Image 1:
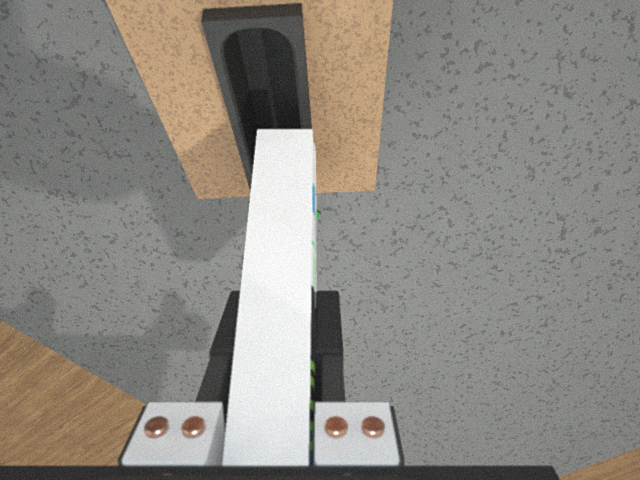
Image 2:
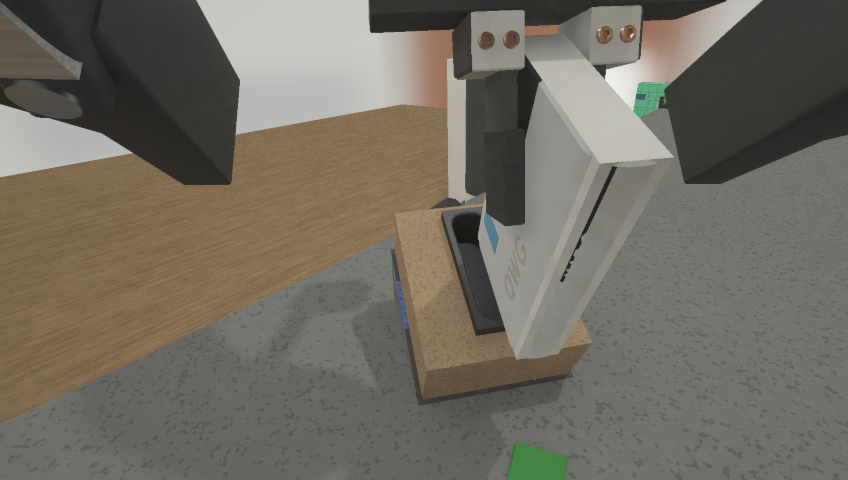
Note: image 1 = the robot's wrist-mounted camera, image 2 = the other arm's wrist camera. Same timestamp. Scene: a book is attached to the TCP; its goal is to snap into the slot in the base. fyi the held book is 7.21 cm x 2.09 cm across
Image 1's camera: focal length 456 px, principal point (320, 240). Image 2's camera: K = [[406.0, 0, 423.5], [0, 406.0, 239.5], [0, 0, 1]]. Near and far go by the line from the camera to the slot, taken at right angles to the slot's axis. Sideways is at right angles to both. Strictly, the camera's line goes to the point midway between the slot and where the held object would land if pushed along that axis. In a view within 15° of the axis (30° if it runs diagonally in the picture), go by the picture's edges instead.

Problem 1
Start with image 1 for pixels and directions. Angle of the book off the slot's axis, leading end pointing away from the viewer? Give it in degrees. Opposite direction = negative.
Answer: 1.5
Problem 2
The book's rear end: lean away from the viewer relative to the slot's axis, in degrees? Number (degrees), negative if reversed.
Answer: -1.5
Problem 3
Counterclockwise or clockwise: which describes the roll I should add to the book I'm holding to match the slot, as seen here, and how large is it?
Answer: Counterclockwise, 2.6°.
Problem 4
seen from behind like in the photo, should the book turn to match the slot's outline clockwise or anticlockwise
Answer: anticlockwise
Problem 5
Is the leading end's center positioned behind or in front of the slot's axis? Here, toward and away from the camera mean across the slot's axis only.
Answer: behind
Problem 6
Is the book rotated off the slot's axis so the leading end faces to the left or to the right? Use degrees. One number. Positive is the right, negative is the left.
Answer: 1.8
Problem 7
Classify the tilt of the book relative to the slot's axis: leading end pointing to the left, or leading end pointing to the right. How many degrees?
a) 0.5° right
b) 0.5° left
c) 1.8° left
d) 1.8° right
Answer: d
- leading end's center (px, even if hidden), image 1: (290, 195)
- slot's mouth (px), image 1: (270, 120)
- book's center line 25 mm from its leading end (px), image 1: (288, 247)
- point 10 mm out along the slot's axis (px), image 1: (269, 141)
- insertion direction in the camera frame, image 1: [-0.03, -0.86, 0.52]
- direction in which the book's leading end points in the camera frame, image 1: [0.00, -0.84, 0.54]
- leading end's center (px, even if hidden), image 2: (513, 289)
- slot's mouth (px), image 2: (483, 260)
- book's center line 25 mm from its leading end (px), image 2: (524, 257)
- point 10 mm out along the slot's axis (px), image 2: (486, 248)
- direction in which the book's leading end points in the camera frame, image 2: [-0.02, 0.66, 0.75]
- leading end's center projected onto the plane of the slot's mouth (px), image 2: (508, 303)
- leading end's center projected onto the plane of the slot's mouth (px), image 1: (290, 170)
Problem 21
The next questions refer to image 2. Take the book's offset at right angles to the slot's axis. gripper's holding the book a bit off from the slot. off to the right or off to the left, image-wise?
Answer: to the right
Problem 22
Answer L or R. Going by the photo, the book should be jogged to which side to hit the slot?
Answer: L
